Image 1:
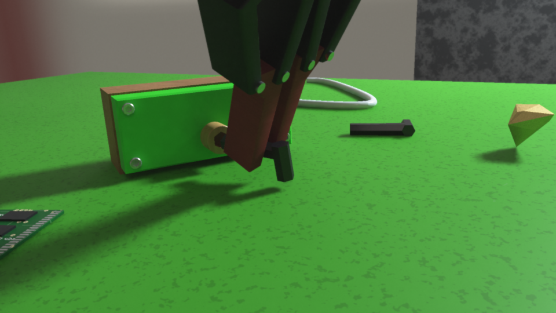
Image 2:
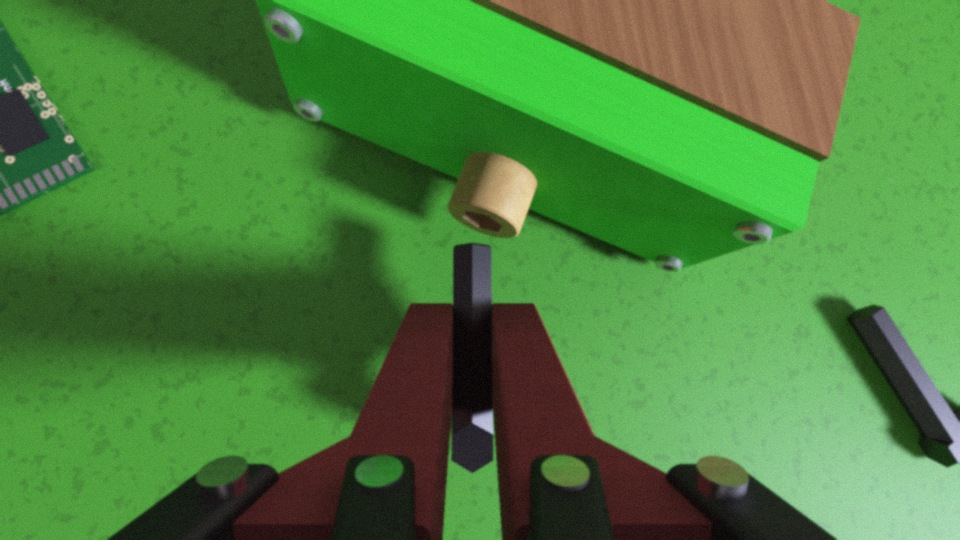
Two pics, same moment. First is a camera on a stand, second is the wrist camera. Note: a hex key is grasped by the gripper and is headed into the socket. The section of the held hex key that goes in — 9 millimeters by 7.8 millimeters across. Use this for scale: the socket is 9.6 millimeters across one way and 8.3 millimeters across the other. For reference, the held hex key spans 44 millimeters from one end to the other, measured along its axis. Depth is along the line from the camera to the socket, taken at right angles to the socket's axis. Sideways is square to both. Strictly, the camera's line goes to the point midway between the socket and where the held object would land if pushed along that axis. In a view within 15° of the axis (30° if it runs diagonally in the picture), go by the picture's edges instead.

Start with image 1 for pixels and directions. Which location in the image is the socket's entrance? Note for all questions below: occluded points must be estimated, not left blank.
(221, 140)
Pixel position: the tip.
(225, 142)
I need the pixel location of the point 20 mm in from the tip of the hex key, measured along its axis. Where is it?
(252, 147)
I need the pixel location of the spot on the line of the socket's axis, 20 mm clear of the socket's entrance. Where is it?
(236, 148)
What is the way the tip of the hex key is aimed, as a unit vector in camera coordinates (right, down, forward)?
[-0.75, -0.15, 0.64]
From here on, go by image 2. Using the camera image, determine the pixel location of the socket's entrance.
(482, 221)
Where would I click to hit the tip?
(472, 247)
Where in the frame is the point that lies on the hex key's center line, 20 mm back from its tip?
(472, 343)
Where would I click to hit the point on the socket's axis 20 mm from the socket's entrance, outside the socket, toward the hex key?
(448, 309)
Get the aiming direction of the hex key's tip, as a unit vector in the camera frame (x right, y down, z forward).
[0.00, -0.98, 0.19]
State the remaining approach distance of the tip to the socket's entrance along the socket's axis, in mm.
6.0 mm
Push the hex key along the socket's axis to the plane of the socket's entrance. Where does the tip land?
(482, 221)
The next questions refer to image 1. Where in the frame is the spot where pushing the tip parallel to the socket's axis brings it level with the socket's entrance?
(221, 139)
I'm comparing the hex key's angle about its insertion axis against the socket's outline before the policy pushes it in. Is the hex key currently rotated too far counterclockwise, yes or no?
Yes.
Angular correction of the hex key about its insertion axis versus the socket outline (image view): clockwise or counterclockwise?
clockwise
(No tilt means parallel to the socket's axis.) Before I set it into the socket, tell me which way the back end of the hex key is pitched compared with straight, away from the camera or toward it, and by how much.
Away from the camera by 17°
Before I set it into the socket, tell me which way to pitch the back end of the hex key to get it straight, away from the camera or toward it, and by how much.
Toward the camera by 17°
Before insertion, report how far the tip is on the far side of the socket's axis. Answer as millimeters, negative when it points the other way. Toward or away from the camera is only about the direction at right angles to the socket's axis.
-0.1
